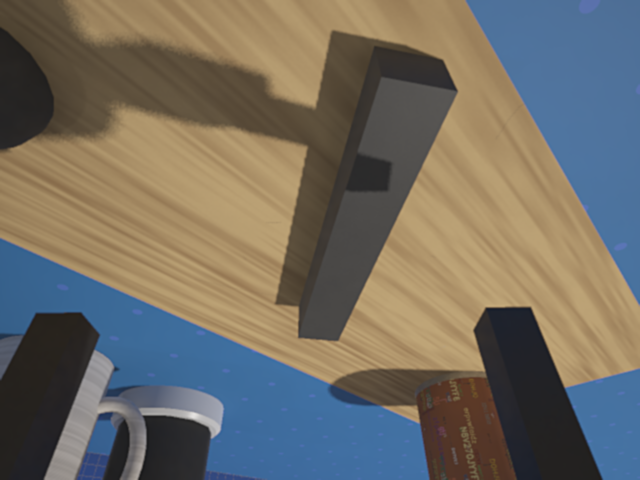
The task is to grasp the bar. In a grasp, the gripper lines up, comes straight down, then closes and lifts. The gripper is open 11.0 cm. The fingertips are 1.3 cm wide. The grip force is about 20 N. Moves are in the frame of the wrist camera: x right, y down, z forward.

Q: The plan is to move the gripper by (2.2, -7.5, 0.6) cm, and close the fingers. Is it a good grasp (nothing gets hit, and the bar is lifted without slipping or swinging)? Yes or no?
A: Yes

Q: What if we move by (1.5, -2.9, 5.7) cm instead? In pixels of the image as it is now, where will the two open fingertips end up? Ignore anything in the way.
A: (202, 226) and (460, 223)

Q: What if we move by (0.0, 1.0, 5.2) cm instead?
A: (162, 321) and (429, 318)

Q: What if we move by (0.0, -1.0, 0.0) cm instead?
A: (91, 288) and (478, 283)

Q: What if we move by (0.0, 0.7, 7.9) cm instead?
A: (184, 304) and (414, 301)

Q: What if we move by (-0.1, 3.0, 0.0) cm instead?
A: (86, 427) and (473, 422)

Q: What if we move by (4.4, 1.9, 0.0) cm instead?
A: (246, 389) and (633, 384)

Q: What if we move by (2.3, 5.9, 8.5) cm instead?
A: (234, 407) and (457, 404)

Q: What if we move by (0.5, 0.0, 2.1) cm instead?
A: (142, 310) and (470, 306)
